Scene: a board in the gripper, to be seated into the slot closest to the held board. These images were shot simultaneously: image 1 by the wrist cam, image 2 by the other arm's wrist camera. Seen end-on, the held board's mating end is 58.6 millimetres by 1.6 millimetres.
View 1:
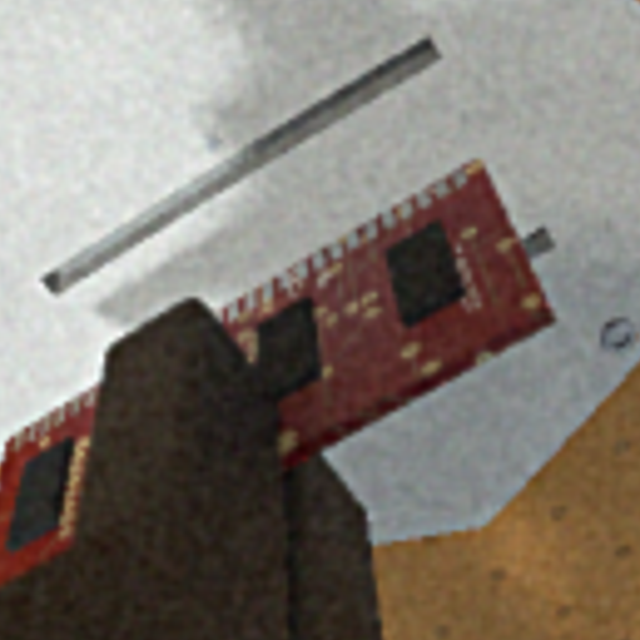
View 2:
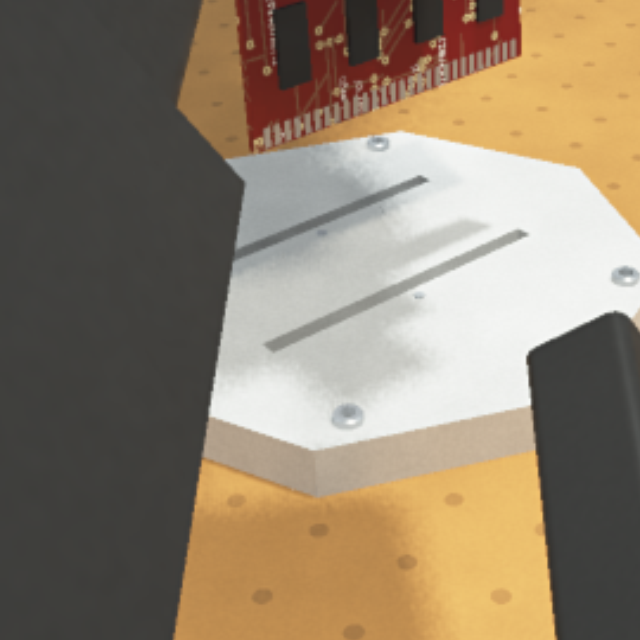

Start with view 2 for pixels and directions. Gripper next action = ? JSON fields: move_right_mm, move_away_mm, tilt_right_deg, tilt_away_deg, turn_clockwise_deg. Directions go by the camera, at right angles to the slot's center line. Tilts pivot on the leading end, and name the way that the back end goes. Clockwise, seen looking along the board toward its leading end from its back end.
{"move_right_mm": 0.2, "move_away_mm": -0.2, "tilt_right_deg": 0, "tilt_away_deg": 0, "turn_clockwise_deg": 0}
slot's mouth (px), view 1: (232, 170)
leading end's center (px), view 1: (232, 309)
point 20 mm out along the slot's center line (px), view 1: (231, 234)
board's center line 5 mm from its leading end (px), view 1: (232, 332)
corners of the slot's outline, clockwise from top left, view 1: (39, 278), (428, 35), (443, 58), (55, 297)
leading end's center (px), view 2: (394, 101)
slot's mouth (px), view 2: (404, 286)
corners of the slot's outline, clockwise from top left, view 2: (262, 344), (518, 228), (530, 234), (273, 352)
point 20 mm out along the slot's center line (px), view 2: (399, 191)
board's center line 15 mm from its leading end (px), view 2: (389, 21)
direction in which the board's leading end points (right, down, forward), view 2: [0.04, 0.90, 0.43]
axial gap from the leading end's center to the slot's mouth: 37.7 mm
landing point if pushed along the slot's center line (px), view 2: (402, 285)
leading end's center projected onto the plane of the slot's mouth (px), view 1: (234, 172)
